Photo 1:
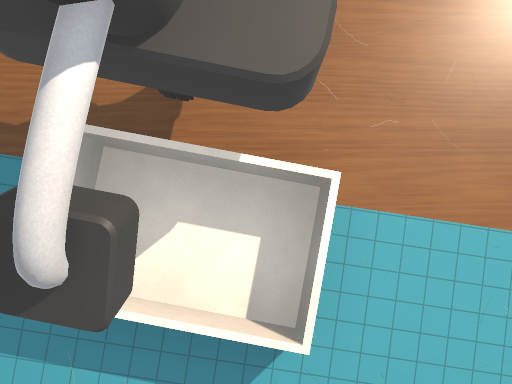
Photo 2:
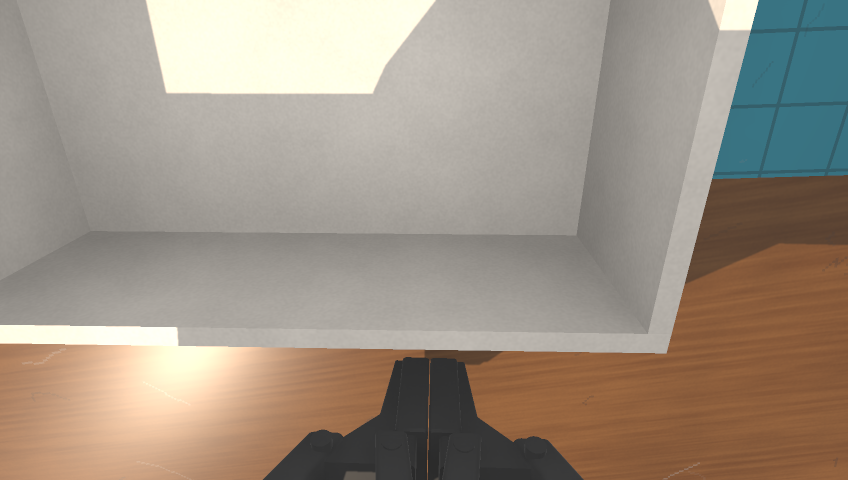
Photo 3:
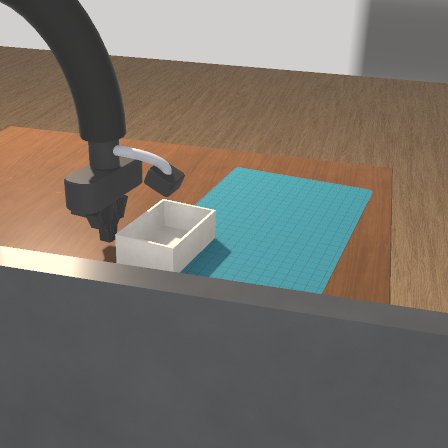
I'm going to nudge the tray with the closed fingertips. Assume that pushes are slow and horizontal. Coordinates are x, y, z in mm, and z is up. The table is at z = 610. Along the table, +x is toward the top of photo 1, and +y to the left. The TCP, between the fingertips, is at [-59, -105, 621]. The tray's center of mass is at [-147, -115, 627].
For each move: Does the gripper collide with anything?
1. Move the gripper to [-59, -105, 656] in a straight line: No.
